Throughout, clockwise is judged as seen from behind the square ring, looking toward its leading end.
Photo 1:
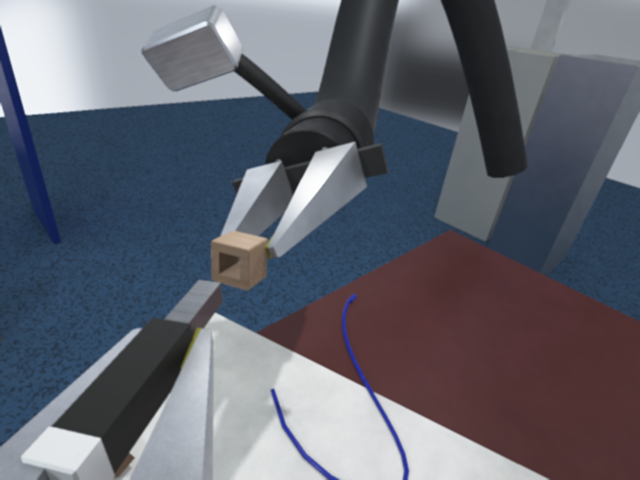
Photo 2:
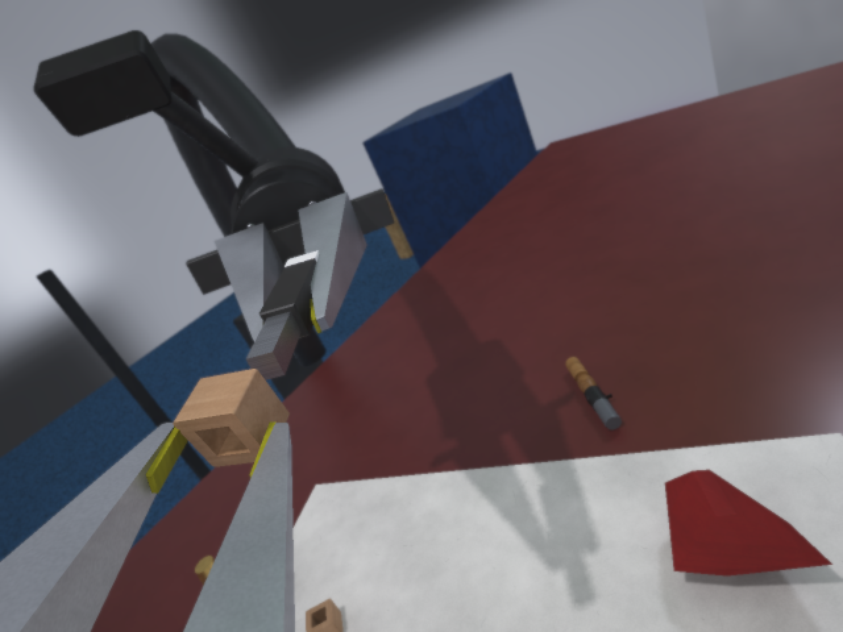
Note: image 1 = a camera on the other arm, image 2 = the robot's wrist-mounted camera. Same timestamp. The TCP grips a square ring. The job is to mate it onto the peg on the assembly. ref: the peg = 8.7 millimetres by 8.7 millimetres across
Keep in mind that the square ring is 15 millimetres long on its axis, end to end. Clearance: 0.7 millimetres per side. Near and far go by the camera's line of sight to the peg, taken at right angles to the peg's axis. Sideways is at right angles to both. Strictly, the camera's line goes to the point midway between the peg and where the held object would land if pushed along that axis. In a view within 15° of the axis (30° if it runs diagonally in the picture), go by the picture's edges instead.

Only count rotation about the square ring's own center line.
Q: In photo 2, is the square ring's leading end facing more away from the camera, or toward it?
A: Away
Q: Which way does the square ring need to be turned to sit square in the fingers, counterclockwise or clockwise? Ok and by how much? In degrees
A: 20° clockwise
